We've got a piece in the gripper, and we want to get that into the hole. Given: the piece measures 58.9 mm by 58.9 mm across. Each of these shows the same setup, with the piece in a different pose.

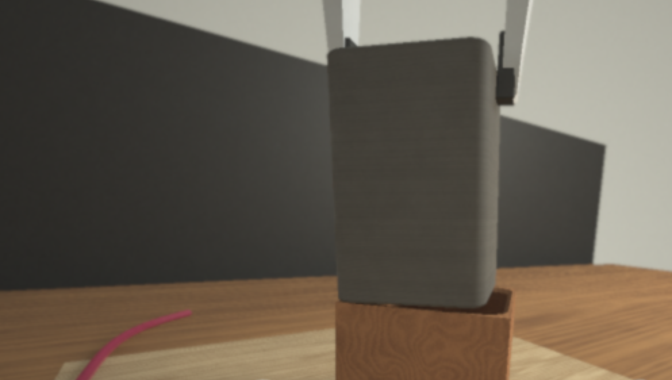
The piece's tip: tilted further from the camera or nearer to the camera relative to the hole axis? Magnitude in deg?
0.5° further

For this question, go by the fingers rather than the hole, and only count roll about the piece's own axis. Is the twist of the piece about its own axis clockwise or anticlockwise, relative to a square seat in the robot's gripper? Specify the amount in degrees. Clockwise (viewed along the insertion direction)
0.0°

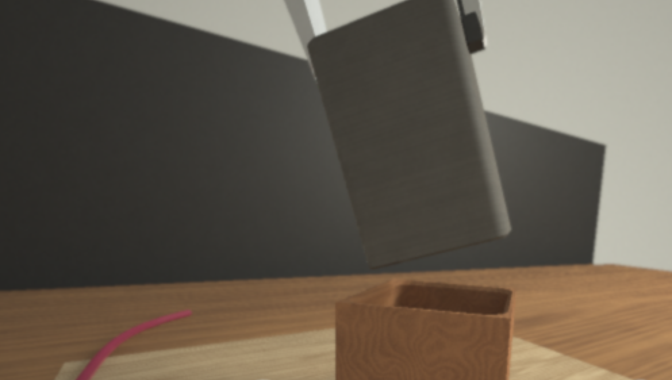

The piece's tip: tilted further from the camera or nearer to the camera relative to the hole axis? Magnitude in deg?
1.7° nearer

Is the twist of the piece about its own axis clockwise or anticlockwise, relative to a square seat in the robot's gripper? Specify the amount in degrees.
0.0°

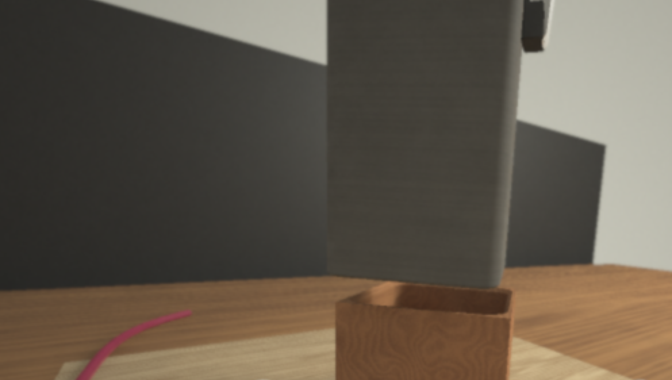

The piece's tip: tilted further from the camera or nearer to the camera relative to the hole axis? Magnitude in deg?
1.1° further

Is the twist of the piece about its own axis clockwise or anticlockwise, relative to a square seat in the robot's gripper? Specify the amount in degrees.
5.9° anticlockwise

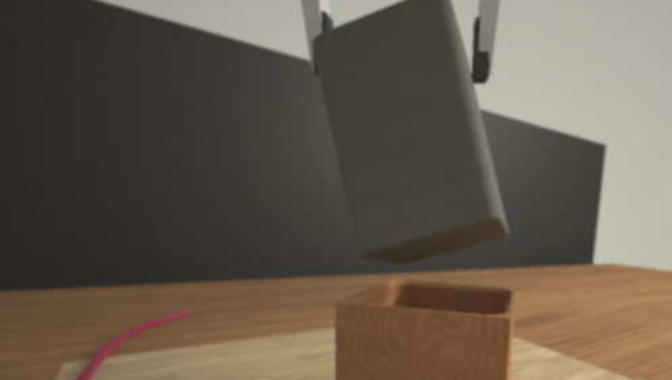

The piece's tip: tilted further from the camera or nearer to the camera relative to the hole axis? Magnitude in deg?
12.4° nearer

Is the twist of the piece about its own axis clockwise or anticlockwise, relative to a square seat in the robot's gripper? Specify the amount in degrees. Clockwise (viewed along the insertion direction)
13.0° clockwise

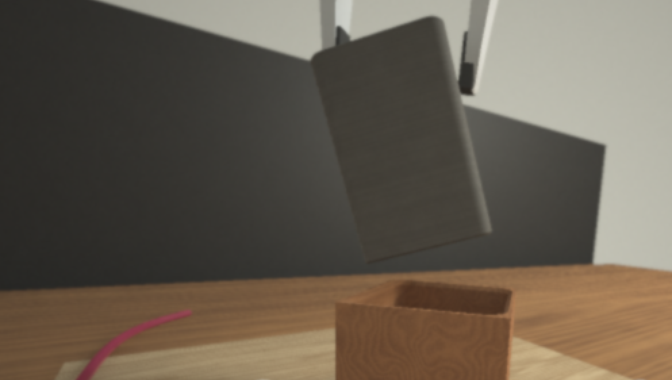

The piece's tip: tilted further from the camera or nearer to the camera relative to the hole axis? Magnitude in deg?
2.2° nearer

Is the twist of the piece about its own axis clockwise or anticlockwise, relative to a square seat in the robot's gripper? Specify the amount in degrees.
6.3° anticlockwise

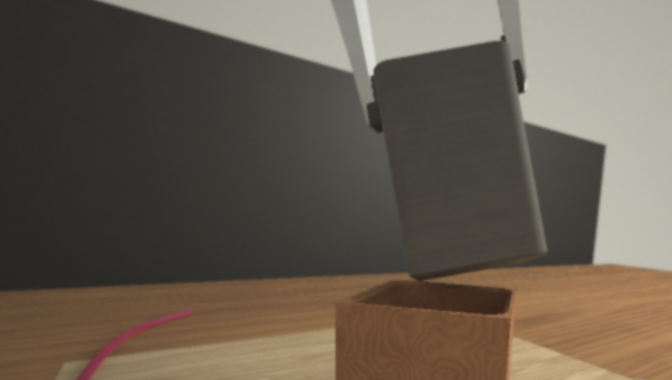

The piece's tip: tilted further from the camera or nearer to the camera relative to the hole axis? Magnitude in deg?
9.9° nearer

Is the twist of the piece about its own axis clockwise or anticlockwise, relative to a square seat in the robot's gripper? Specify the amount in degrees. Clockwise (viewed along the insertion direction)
11.9° anticlockwise
